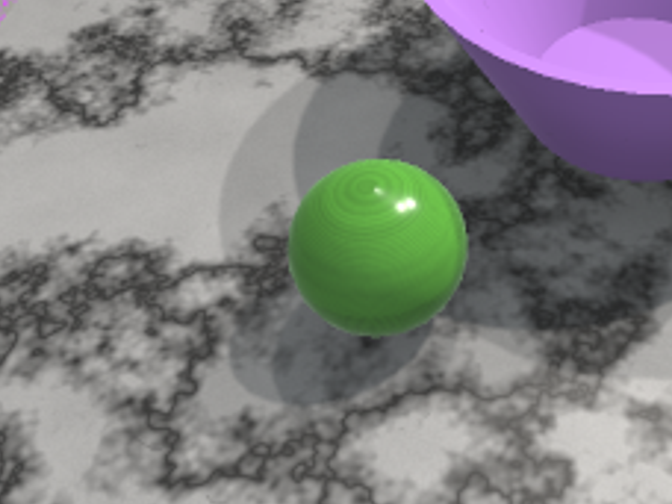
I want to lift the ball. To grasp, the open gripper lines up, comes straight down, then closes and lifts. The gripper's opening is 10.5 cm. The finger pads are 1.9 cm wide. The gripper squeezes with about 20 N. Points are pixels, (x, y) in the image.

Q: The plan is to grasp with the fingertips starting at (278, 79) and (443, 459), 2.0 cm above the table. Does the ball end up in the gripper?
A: Yes.
